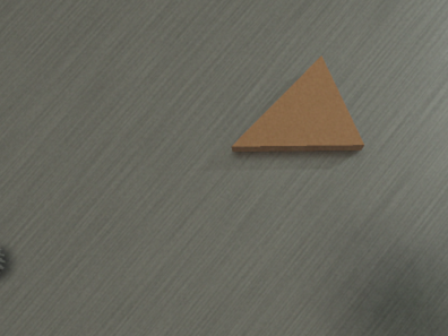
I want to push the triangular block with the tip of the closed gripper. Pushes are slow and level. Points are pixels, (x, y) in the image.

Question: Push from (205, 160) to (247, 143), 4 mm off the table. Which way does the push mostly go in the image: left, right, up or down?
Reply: right

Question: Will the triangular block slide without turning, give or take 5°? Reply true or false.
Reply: true
